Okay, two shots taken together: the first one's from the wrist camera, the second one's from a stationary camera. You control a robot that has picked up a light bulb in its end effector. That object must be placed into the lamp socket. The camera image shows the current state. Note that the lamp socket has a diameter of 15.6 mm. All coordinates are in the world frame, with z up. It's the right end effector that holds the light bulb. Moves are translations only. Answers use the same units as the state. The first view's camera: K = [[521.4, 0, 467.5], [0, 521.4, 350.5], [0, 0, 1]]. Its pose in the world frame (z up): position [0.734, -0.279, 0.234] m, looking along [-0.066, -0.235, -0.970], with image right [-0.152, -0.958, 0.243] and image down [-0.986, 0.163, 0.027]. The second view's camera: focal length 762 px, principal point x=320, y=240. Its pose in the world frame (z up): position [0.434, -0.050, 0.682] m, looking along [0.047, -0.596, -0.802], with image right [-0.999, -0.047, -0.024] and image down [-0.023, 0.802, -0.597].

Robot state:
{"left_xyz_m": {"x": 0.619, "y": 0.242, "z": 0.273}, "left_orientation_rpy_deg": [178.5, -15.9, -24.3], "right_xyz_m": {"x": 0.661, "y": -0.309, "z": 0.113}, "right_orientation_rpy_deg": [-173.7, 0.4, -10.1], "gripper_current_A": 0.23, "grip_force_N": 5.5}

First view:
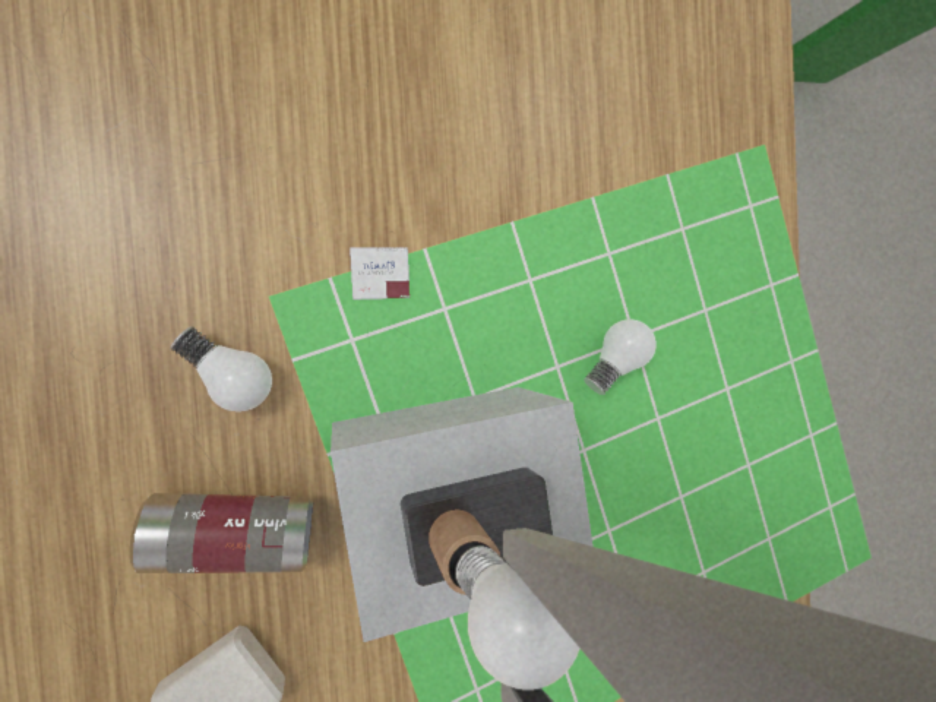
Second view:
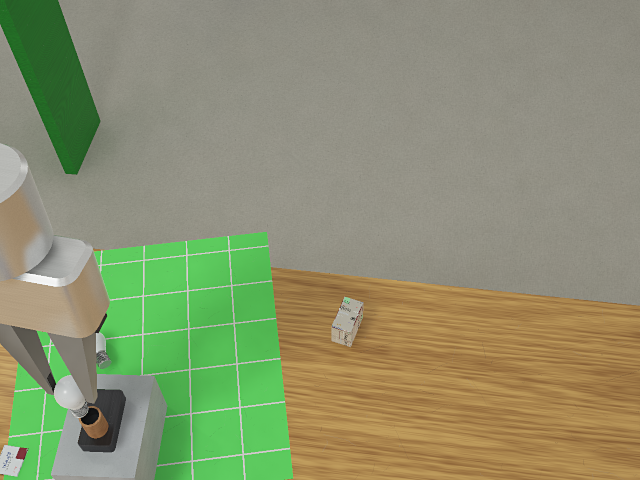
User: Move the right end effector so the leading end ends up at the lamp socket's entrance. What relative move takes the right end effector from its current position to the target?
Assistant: {"x": -0.005, "y": -0.001, "z": -0.012}
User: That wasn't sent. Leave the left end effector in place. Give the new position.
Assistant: {"x": 0.619, "y": 0.242, "z": 0.273}
